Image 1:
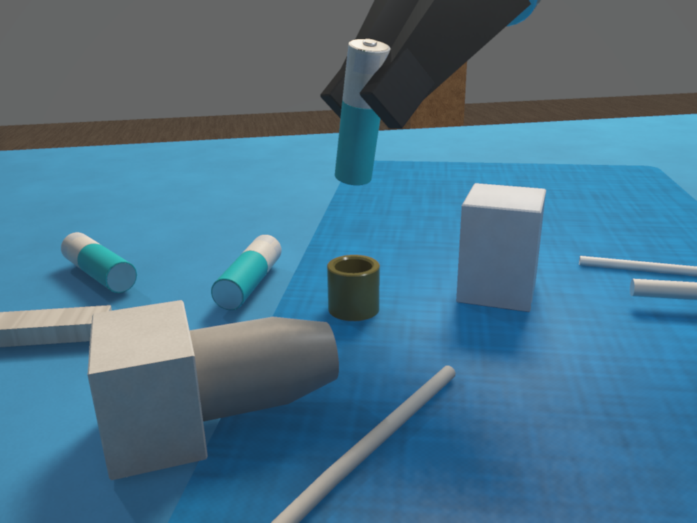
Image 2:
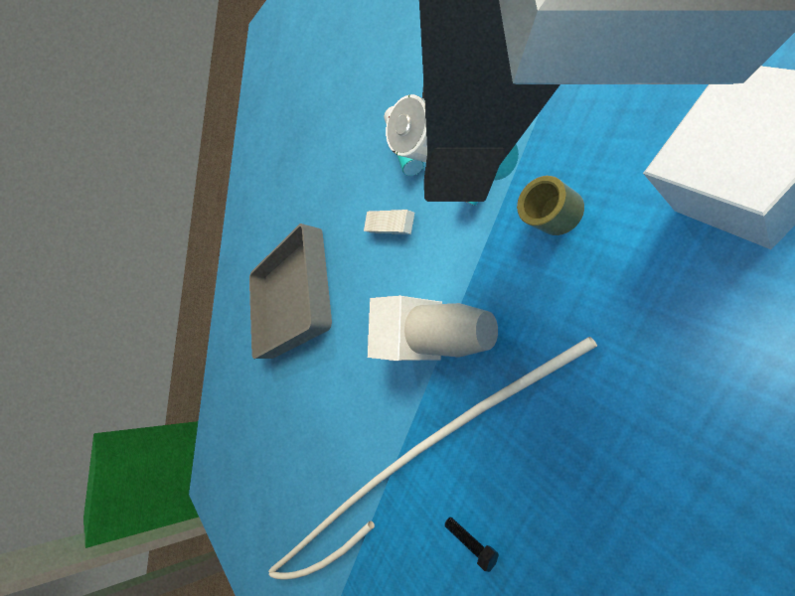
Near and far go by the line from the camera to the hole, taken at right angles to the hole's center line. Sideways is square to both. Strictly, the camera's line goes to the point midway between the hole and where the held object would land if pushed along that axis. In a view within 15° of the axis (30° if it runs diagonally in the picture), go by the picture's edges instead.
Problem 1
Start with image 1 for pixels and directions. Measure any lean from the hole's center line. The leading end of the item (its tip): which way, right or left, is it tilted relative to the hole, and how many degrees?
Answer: Left, 7°
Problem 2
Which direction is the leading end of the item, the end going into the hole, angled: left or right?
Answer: left
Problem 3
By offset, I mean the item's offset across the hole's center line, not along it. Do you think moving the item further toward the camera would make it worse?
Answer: No
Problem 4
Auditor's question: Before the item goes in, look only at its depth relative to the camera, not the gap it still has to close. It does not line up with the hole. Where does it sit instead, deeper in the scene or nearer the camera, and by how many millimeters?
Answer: Deeper in the scene, 5 mm
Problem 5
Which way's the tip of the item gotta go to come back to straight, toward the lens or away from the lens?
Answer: Toward
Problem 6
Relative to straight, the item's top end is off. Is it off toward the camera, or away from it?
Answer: toward
